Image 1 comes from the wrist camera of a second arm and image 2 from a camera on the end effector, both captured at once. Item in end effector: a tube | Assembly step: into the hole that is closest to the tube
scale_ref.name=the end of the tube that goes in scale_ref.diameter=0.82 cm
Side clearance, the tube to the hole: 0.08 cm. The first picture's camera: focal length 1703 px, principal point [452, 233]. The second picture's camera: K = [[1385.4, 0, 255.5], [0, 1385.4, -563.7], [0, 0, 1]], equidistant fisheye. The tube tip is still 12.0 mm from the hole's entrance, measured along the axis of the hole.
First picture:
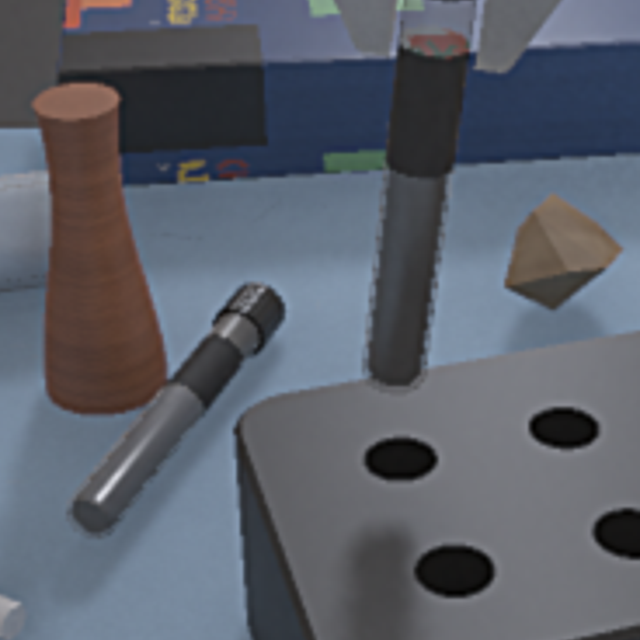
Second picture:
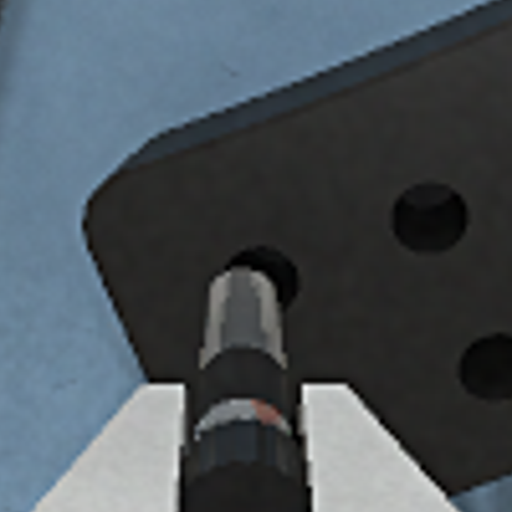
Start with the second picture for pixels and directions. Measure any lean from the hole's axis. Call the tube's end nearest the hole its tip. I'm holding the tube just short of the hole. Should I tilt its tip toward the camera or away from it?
Toward the camera.

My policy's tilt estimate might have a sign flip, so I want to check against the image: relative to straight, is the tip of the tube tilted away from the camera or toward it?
The tip is tilted away from the camera.

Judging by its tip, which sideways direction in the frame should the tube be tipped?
Right

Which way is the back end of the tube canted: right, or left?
It's canted right.

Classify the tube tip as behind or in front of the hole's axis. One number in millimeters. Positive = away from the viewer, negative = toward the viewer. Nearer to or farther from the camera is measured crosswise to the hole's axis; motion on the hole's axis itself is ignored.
-0.8
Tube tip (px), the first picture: [392, 377]
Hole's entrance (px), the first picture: [400, 459]
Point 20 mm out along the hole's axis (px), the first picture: [399, 330]
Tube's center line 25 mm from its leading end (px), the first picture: [413, 208]
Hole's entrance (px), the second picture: [261, 281]
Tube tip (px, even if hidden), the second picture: [242, 298]
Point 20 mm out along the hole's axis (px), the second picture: [243, 326]
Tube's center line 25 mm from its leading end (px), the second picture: [243, 363]
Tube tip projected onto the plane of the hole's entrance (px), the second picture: [252, 272]
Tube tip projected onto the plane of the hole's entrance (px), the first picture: [393, 452]
